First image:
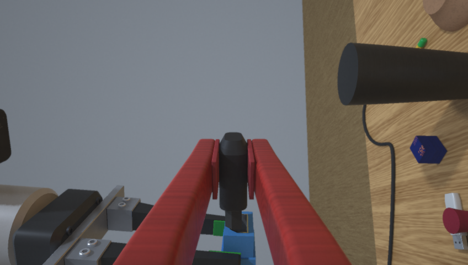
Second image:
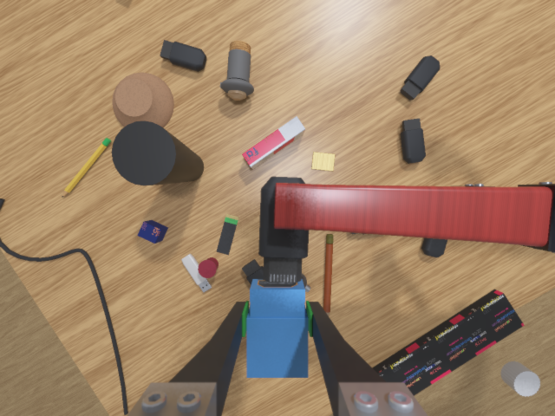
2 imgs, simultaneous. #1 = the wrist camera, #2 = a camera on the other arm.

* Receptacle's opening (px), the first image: [239, 222]
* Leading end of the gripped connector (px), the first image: [233, 219]
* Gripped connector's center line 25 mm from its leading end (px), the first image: [233, 180]
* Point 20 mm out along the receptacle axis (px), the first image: [239, 191]
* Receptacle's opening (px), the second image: [277, 283]
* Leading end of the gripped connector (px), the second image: [282, 279]
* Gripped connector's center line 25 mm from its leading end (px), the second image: [284, 230]
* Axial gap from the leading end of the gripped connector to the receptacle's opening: 3.1 mm
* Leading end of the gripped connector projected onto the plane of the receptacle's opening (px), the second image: [282, 286]
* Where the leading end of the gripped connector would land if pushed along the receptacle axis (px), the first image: [233, 224]

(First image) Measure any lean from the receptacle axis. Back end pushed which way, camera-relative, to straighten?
Away from the camera.

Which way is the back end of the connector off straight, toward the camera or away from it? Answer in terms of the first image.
Toward the camera, by 2°.

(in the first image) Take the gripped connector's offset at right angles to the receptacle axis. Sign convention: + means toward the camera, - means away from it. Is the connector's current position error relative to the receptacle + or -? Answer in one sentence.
The error is +.

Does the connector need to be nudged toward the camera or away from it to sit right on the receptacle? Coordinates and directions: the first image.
Away from it

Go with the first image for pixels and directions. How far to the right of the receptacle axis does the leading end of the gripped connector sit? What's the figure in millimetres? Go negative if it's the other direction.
-3.4

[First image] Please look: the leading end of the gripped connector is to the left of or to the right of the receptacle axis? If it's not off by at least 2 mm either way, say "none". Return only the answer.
Left

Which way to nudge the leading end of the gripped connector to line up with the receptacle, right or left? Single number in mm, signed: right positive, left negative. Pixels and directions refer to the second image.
-2.3

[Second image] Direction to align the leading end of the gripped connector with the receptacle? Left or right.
Left
